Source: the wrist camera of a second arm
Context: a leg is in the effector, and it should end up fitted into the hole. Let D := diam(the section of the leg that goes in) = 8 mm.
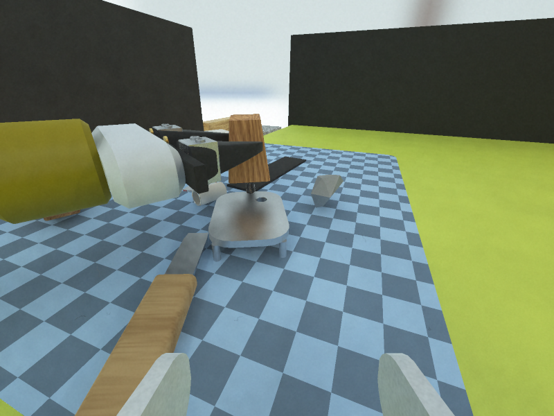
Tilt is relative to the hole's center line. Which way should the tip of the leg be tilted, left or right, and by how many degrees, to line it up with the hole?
Left, 1.9 degrees

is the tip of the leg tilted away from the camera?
yes

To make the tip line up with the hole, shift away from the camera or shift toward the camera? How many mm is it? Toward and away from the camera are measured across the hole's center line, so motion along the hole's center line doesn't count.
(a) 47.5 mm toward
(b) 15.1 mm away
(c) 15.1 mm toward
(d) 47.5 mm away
c
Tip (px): [250, 192]
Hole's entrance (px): [261, 199]
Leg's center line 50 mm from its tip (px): [246, 135]
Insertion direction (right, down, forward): [-0.01, 0.90, 0.43]

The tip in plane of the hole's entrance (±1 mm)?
Yes
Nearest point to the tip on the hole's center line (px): [261, 198]
